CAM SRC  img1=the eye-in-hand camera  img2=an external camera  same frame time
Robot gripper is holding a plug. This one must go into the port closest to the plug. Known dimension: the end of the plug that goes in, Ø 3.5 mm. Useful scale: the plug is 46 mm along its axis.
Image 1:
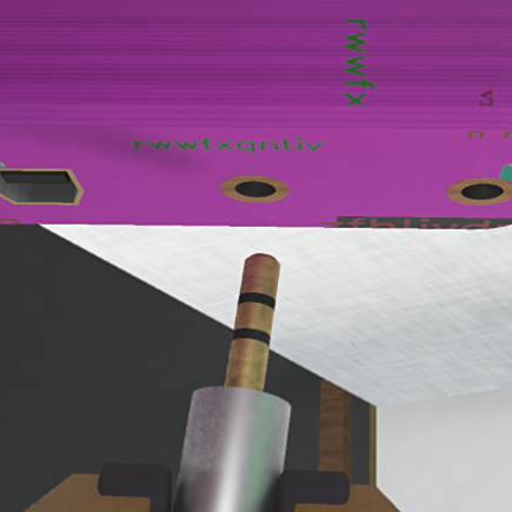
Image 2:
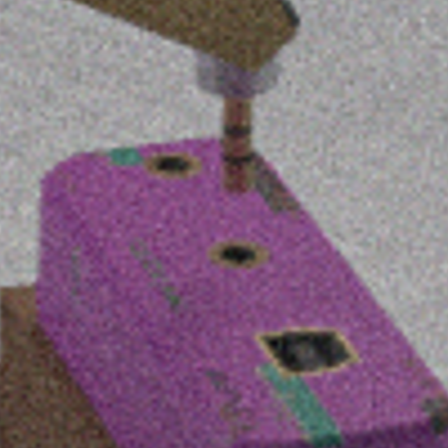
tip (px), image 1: (263, 258)
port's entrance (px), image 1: (255, 189)
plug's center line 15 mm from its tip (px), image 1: (240, 412)
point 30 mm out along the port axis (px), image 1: (238, 507)
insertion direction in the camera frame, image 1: [0.03, -0.91, 0.41]
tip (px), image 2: (237, 189)
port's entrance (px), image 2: (238, 254)
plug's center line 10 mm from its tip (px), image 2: (237, 109)
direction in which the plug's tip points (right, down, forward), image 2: [-0.01, 0.92, 0.39]
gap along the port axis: 7.2 mm
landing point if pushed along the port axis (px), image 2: (235, 250)
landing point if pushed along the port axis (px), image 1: (266, 189)

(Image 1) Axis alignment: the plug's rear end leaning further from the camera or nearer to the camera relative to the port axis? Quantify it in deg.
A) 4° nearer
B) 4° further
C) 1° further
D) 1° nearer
A

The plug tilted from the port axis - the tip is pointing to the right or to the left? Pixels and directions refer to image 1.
right

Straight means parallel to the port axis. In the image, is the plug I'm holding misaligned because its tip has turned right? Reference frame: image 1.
Yes

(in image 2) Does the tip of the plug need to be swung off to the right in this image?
No.

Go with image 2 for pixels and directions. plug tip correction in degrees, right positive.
-2
